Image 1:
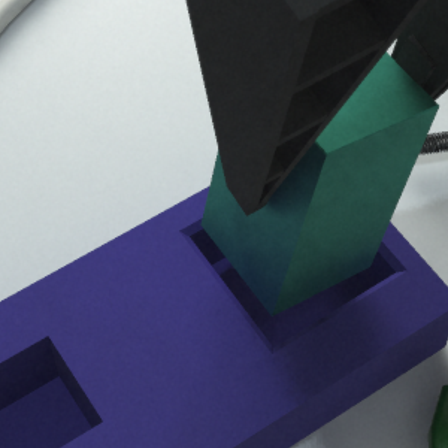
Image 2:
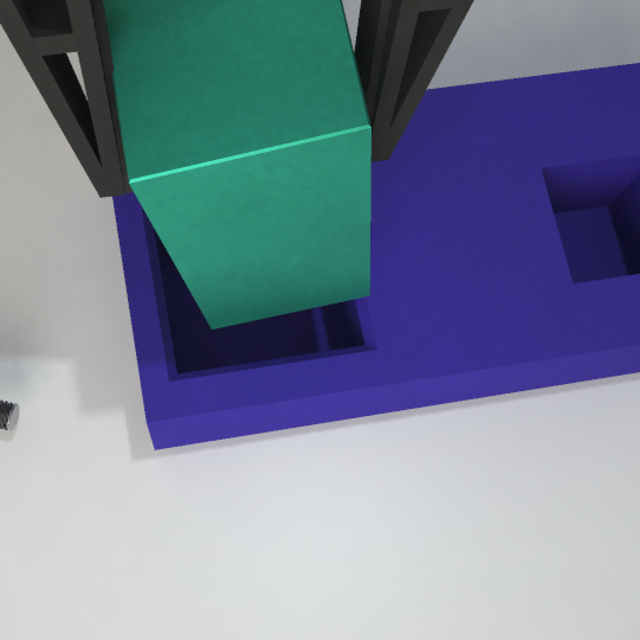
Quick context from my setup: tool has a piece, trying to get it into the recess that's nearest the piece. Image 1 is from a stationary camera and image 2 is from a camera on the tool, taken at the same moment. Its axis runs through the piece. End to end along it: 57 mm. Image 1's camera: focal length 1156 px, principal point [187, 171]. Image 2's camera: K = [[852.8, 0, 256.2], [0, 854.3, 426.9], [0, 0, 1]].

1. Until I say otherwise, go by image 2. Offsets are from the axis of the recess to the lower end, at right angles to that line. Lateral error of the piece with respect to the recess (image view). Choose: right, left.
Right

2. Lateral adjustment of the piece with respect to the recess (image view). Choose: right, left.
Left

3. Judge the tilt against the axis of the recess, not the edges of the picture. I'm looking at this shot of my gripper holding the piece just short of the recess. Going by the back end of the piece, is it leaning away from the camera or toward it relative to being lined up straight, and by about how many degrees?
Toward the camera, 3°

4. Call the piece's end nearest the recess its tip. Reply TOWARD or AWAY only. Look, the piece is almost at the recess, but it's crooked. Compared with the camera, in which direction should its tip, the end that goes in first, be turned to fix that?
TOWARD

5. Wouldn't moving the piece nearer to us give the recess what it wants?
Yes

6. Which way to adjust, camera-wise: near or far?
Near.

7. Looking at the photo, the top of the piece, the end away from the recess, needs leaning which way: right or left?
right
